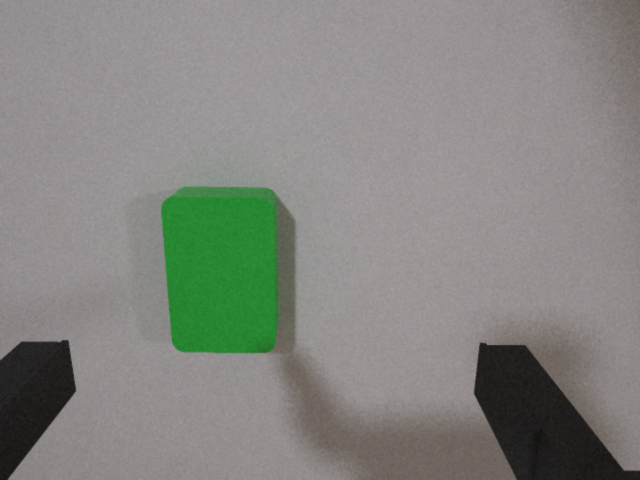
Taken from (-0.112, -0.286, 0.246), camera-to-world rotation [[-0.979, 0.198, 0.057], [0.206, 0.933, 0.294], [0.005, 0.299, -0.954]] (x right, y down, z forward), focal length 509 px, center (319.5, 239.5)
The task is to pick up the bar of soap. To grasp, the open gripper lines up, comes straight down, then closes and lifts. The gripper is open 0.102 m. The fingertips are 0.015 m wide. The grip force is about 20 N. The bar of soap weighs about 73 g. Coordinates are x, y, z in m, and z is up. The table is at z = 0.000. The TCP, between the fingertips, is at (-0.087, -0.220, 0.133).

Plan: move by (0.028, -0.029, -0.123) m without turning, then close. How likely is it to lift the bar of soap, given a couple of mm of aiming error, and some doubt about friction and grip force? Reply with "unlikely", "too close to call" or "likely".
too close to call
